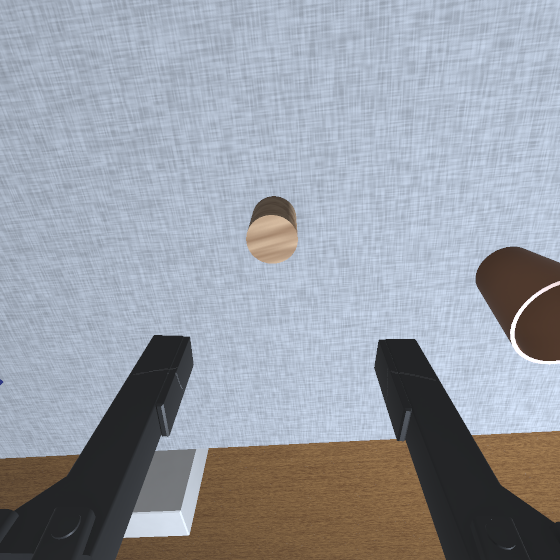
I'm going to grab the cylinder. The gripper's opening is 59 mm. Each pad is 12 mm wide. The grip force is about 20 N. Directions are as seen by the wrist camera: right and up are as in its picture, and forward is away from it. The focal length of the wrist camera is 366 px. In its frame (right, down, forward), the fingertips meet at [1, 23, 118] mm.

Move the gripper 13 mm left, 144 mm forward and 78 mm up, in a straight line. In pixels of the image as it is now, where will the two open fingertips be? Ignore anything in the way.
[222, 203] and [305, 204]

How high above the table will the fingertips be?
43 mm

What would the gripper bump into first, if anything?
Nothing

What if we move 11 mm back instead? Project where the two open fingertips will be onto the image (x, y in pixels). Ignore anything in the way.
[183, 357] and [385, 360]

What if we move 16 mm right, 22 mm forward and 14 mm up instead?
[246, 302] and [401, 305]
